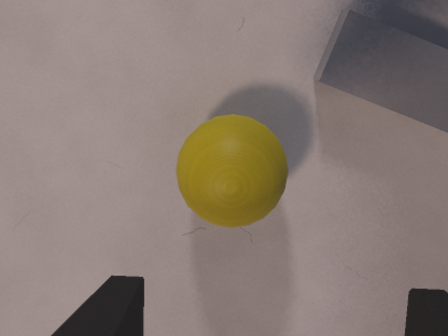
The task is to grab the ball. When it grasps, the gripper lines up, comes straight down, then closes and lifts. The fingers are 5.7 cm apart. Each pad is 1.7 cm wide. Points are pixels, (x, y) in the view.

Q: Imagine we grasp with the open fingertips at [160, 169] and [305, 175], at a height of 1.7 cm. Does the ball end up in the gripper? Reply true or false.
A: true
